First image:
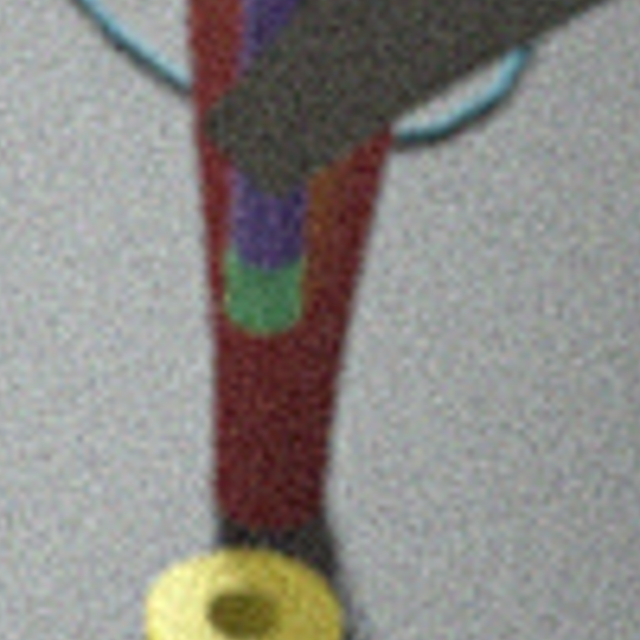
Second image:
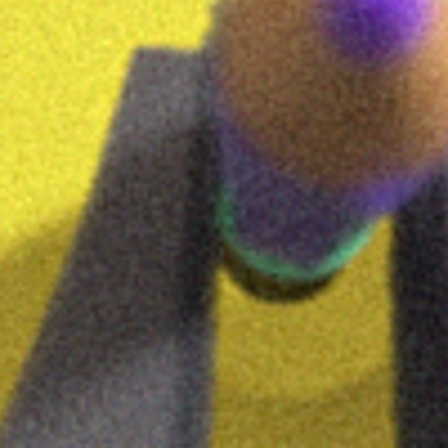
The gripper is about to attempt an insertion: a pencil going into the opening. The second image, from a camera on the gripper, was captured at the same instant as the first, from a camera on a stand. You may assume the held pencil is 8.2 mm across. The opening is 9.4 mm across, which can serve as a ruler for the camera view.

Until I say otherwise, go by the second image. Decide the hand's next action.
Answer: It's lined up and straight, so slide it straight in.
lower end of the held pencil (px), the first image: (262,314)
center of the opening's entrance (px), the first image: (244,614)
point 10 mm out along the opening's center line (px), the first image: (248,549)
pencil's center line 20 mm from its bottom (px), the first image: (271,170)
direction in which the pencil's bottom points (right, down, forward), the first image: [0.00, 0.78, 0.62]
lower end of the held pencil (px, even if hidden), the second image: (296,201)
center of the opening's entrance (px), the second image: (283,236)
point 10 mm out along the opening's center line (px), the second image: (285,230)
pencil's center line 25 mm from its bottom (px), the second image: (307,173)
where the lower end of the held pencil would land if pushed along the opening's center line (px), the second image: (283,234)
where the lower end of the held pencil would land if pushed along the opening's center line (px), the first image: (243,613)
